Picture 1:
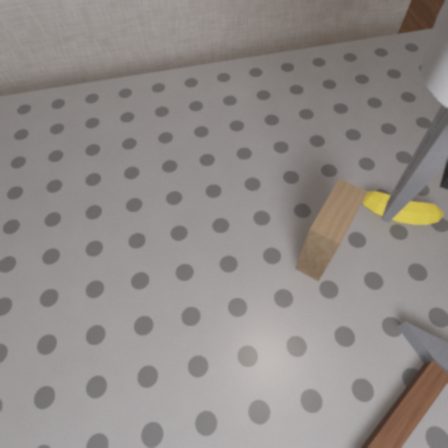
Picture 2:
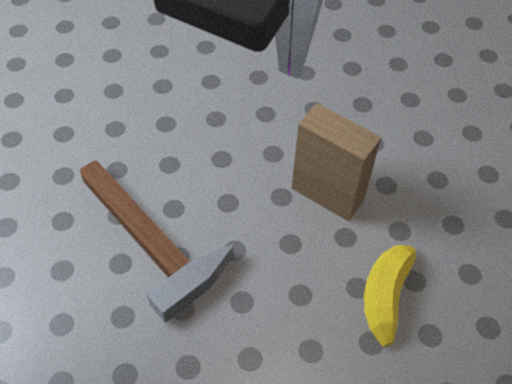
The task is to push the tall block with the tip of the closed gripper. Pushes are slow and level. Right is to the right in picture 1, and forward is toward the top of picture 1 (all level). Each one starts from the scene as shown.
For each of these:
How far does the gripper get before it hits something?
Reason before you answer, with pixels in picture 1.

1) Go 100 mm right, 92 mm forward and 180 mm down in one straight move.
Path of the gripper's tip: [387, 212] to [400, 219]
Height above the table: 170 mm to -10 mm
After 187 mm, a finger hits the banana at [398, 211].
Answer: About 187 mm

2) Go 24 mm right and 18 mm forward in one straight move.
Path of the gripper's tip: [387, 212] to [417, 189]
Height above the table: 170 mm to 170 mm
Nothing is in the way.
Answer: All the way

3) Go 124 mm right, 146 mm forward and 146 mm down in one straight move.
Path of the gripper's tip: [387, 212] to [421, 166]
Height above the table: 170 mm to 24 mm
Nothing is in the way.
Answer: All the way

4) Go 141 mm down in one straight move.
Path of the gripper's tip: [387, 212] to [337, 281]
Height above the table: 170 mm to 29 mm
Nothing is in the way.
Answer: All the way
